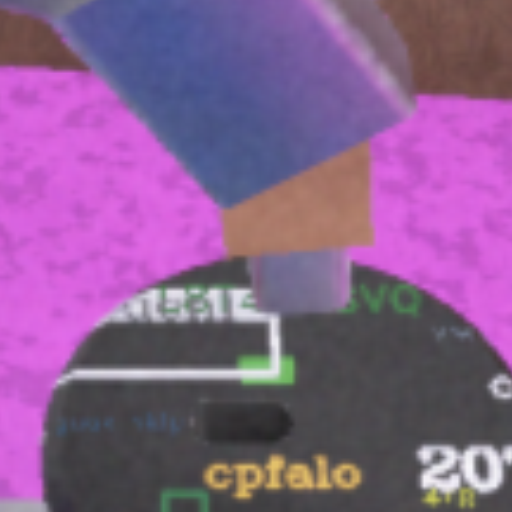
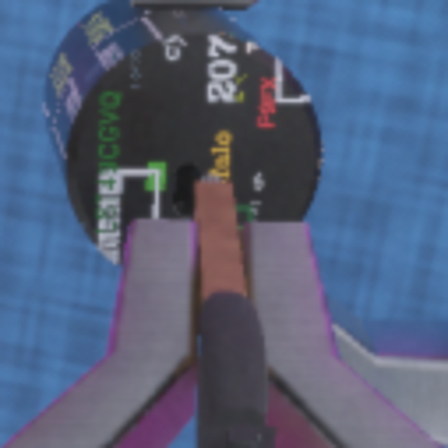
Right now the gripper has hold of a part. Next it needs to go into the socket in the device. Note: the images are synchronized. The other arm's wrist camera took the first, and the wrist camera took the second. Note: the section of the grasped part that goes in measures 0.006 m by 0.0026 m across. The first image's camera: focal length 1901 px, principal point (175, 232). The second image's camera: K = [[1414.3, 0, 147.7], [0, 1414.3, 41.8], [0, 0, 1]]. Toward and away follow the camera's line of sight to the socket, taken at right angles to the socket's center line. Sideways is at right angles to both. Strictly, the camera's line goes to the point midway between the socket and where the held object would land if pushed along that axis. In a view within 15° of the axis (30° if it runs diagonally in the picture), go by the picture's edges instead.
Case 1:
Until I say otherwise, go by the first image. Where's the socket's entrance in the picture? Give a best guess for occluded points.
(241, 420)
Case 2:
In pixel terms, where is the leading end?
(302, 300)
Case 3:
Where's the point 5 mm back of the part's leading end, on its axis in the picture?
(297, 238)
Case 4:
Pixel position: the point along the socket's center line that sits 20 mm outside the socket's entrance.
(250, 224)
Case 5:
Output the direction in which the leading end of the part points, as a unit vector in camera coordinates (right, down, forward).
[0.09, 0.75, 0.65]
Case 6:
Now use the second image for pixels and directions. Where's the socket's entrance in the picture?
(187, 189)
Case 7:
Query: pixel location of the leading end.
(210, 197)
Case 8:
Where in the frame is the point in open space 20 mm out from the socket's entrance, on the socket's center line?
(219, 244)
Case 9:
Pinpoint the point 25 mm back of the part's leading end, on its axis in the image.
(219, 296)
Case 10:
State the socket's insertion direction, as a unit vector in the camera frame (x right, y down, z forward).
[-0.15, -0.20, 0.97]
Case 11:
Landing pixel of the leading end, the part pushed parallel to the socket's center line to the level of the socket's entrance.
(190, 164)
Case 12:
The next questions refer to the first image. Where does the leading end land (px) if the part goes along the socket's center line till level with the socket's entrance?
(291, 423)
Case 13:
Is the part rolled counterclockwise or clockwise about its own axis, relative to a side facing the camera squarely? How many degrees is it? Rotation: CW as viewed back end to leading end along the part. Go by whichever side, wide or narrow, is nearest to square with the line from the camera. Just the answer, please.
1° counterclockwise
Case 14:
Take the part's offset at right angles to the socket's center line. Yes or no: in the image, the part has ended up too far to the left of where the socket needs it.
No
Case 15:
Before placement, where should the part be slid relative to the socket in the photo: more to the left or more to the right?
It should be slid more to the left.
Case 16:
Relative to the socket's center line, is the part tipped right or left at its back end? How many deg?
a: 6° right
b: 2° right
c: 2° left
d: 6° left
d
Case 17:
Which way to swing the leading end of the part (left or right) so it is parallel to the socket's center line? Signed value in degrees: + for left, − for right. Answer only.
6
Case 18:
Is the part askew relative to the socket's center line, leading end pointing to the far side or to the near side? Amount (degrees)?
8° to the near side
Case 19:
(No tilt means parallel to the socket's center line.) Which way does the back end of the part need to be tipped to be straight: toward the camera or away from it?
The back end needs to be tipped toward the camera.
